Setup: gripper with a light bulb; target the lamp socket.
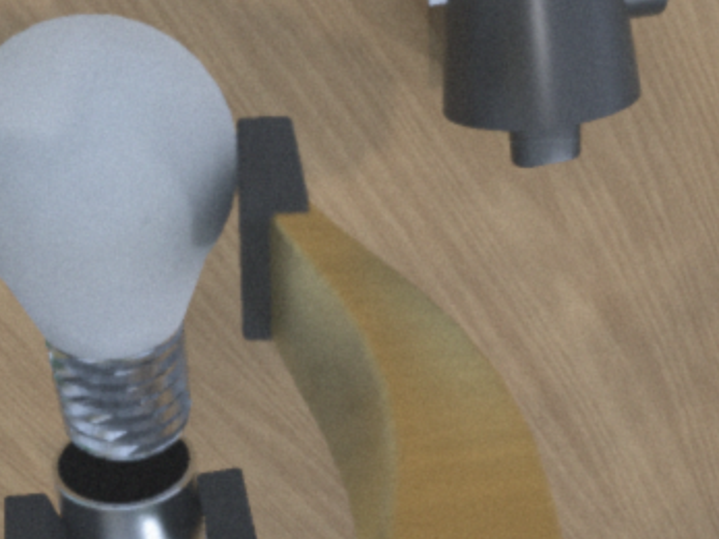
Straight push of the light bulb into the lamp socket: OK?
Not yet. Tilt the light bulb's tail end 9° away from the viewer, pivoting on its leading end. Shift the light bulb 2.2 mm to the left. Then slide it straight in.
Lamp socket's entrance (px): (123, 460)
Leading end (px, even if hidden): (127, 416)
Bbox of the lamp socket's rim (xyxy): [57, 422, 189, 503]
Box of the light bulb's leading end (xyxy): [68, 377, 187, 459]
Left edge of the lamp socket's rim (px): (57, 467)
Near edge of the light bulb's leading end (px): (134, 459)
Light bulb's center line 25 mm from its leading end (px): (111, 316)
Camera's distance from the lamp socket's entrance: 15.6 cm
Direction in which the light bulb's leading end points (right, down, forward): [0.01, 0.92, 0.39]
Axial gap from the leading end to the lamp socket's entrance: 11.2 mm
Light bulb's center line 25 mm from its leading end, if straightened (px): (113, 304)
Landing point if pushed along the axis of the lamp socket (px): (134, 460)
